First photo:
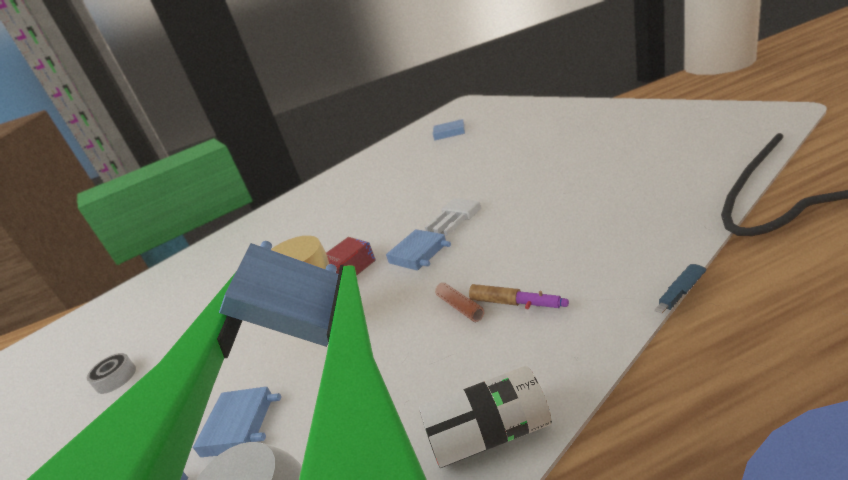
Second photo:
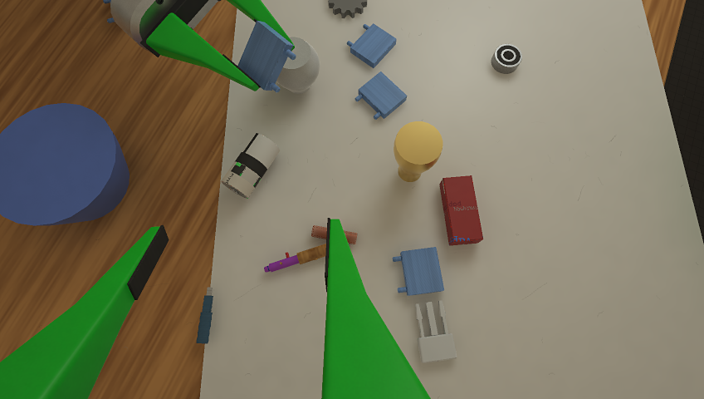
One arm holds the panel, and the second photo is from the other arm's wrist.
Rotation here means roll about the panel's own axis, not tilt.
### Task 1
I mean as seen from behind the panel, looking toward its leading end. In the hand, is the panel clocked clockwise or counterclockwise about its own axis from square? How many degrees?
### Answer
clockwise, 28 degrees

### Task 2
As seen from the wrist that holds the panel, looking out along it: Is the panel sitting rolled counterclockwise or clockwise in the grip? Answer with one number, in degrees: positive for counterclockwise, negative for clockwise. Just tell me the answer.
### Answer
-28

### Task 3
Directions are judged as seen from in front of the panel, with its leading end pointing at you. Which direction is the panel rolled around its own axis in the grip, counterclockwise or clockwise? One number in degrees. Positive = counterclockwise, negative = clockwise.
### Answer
28
